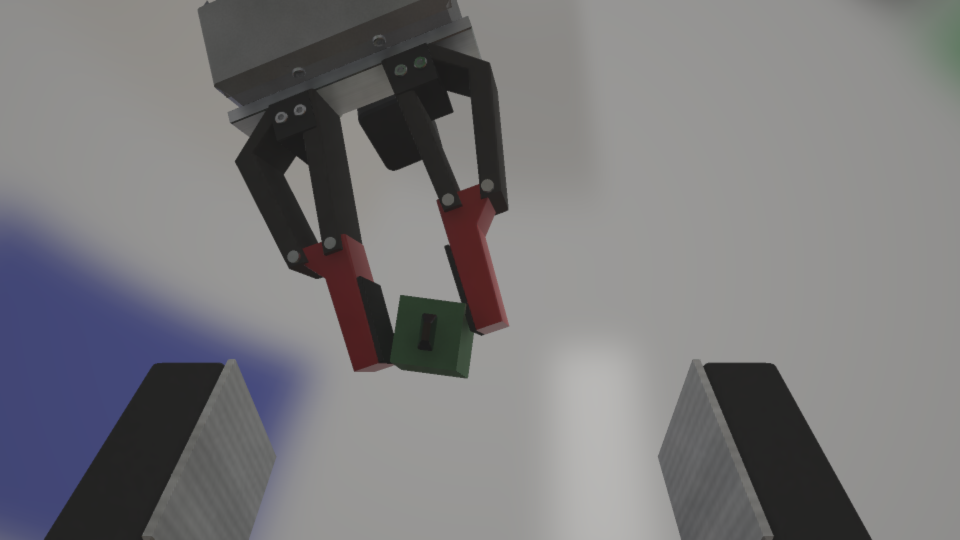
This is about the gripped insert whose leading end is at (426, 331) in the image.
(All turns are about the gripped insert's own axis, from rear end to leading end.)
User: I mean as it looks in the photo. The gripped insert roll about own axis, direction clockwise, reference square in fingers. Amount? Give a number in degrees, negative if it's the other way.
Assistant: +25.7
